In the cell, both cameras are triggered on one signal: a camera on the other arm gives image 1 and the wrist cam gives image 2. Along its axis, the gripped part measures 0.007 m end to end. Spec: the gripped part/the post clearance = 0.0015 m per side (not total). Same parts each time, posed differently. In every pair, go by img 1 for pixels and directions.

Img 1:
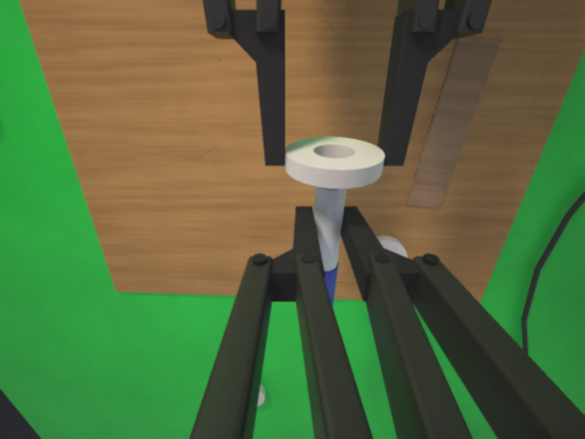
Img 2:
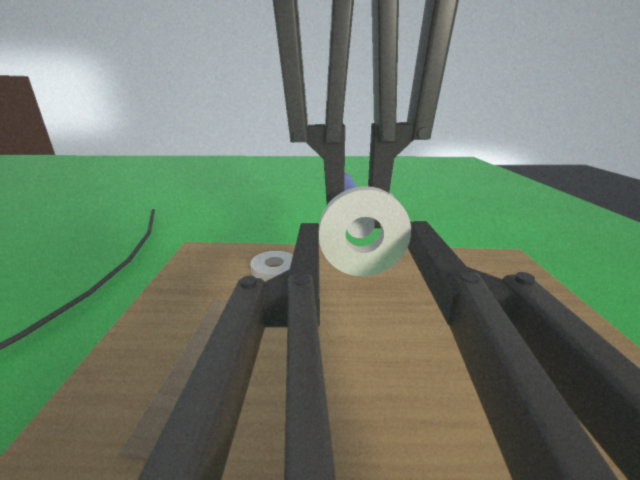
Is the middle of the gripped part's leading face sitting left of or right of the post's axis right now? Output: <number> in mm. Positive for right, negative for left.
0.0
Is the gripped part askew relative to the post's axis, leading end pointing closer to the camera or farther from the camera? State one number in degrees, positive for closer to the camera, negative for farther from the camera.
0
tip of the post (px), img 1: (331, 183)
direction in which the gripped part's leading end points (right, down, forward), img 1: [0.00, 0.84, 0.53]

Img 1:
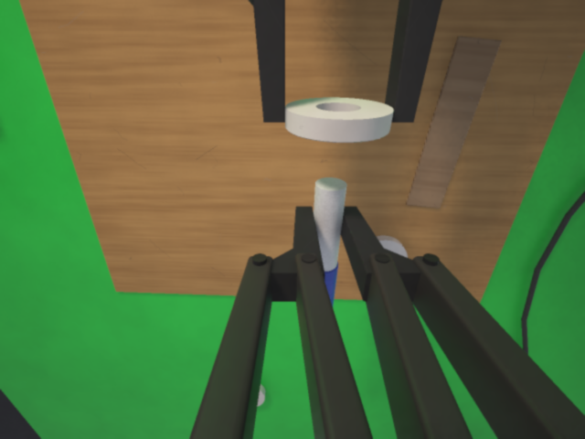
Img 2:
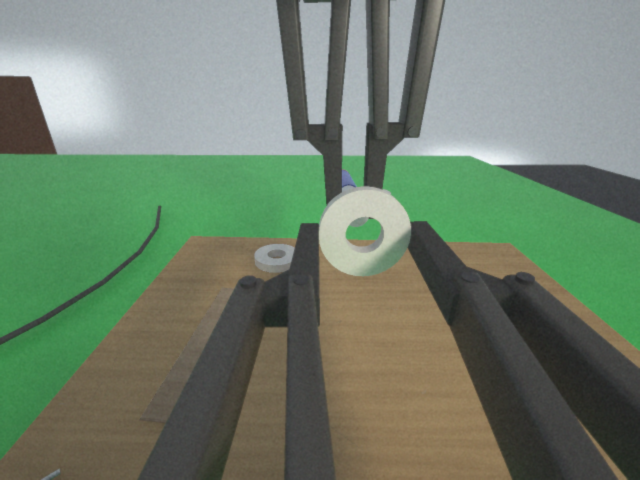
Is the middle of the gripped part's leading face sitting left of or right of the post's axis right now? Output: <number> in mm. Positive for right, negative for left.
0.0
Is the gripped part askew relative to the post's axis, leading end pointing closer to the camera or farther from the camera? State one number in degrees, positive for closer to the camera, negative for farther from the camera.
0
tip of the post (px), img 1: (331, 183)
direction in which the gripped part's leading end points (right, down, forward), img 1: [0.00, 0.84, 0.53]

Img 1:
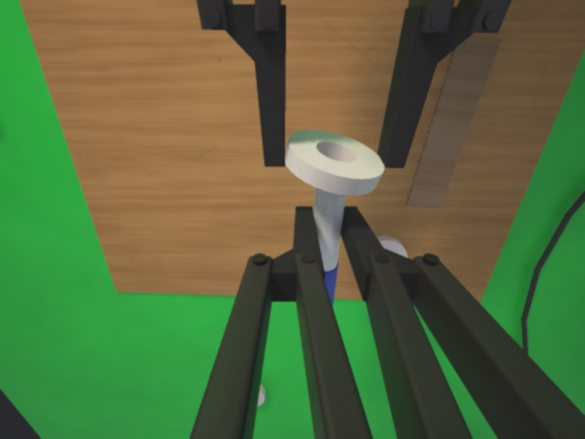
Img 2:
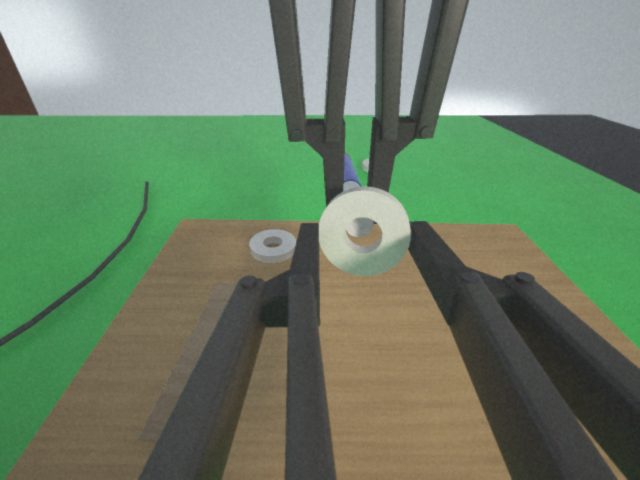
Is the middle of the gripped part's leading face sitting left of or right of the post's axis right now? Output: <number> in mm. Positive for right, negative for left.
-0.7
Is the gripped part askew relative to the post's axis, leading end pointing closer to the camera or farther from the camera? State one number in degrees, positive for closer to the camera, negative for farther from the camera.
-4
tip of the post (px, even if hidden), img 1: (331, 183)
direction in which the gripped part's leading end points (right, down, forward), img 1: [-0.22, 0.76, 0.61]

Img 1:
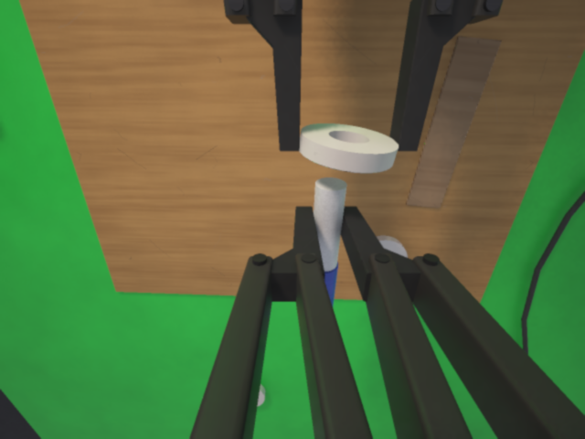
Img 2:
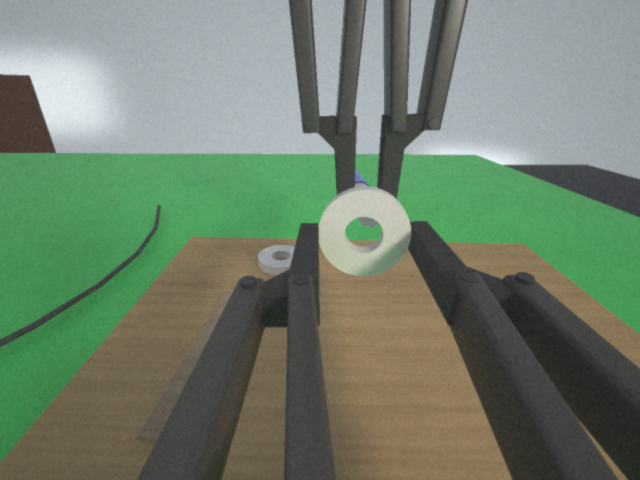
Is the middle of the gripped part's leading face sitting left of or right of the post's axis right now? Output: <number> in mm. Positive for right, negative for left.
+4.3
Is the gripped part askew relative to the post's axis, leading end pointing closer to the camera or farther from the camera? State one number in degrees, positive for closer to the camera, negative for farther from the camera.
+1
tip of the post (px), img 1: (331, 183)
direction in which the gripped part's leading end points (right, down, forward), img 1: [-0.11, 0.84, 0.53]
